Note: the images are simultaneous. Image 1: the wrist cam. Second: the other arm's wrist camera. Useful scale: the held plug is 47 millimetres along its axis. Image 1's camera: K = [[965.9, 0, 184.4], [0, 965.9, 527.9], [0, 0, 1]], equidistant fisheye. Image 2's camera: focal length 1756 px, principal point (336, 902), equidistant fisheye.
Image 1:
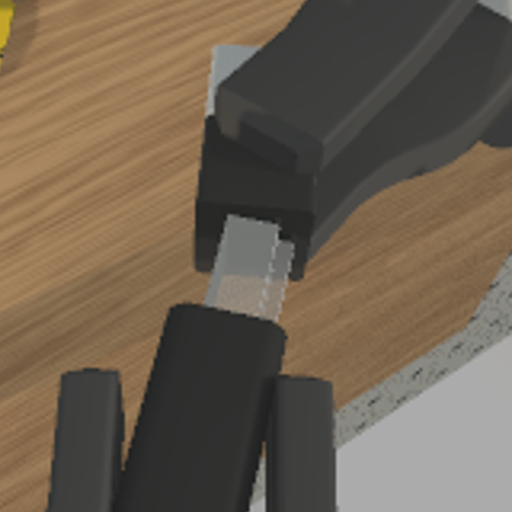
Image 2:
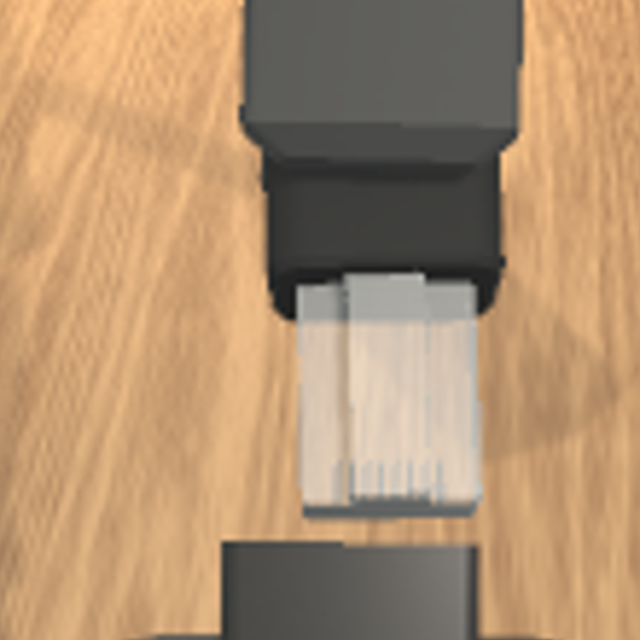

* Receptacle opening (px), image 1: (251, 243)
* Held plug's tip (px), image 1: (251, 244)
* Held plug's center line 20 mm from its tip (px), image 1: (218, 375)
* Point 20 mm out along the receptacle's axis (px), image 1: (241, 370)
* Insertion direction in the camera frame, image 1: [0.09, -0.94, 0.34]
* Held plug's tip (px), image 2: (390, 511)
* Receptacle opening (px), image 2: (351, 543)
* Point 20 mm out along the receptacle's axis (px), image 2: (354, 246)
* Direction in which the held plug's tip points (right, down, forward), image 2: [0.02, 1.00, 0.05]
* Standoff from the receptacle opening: 2.1 mm
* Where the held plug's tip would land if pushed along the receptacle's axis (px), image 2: (390, 544)
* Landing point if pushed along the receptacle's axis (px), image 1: (252, 231)
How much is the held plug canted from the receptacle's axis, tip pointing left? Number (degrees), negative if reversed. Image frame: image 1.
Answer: -8.3
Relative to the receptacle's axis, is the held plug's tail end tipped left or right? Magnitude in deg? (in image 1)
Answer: 8.3 deg left
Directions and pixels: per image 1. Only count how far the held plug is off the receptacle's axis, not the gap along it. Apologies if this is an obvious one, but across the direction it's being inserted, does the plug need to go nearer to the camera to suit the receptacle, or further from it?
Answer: further
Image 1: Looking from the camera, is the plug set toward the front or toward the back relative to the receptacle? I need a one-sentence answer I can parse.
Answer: It is set toward the front.
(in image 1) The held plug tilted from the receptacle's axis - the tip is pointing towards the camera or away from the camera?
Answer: Towards
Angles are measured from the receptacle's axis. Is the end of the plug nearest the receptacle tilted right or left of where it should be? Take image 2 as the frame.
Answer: right
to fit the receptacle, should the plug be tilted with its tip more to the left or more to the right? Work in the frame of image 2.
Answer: left
